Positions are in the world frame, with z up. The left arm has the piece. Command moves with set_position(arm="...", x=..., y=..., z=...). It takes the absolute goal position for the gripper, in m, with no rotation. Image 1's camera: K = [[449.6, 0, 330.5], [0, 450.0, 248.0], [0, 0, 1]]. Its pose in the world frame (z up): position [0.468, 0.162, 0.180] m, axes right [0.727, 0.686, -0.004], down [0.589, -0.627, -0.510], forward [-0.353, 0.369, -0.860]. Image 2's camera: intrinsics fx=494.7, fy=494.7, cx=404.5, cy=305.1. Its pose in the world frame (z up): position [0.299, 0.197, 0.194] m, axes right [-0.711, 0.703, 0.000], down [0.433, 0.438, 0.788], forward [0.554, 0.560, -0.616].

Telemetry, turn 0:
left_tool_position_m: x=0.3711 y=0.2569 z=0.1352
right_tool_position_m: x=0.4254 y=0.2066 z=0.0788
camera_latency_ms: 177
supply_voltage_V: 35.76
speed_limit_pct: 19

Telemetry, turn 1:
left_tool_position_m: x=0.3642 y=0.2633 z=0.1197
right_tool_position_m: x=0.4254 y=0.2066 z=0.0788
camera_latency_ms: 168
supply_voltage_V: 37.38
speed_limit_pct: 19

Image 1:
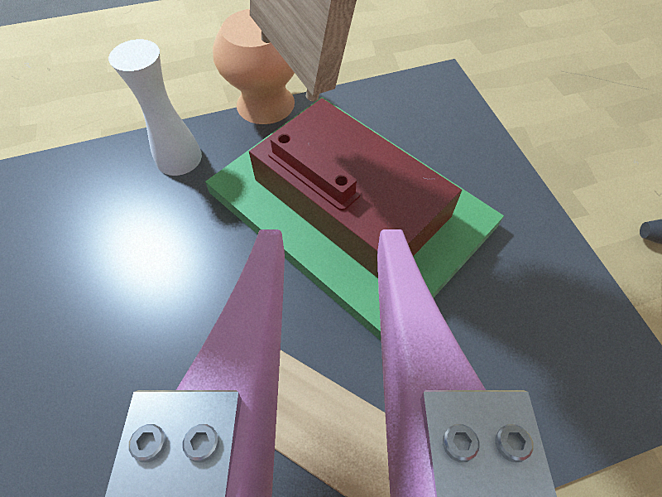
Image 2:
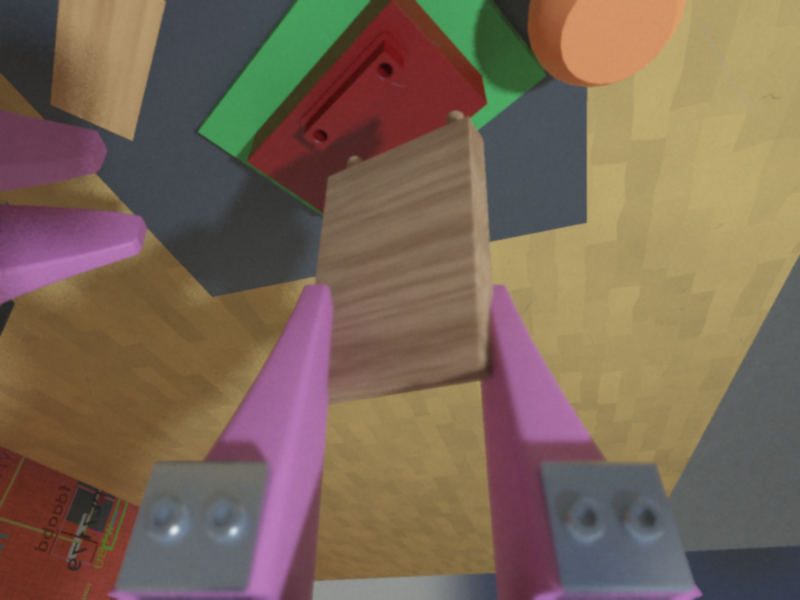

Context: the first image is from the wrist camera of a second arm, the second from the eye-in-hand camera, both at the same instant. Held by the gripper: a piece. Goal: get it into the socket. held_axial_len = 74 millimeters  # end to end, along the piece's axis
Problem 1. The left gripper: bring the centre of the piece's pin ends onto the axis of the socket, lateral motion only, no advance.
set_position(arm="left", x=0.3818, y=0.2562, z=0.1197)

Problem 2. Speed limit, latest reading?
19%

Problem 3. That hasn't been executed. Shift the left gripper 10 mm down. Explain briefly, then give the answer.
Now at x=0.3642 y=0.2633 z=0.1197
Move by x=0.0000 y=0.0000 z=-0.0100
x: 0.3642 + 0.0000 = 0.3642
y: 0.2633 + 0.0000 = 0.2633
z: 0.1197 - 0.0100 = 0.1097
Answer: set_position(arm="left", x=0.3642, y=0.2633, z=0.1097)
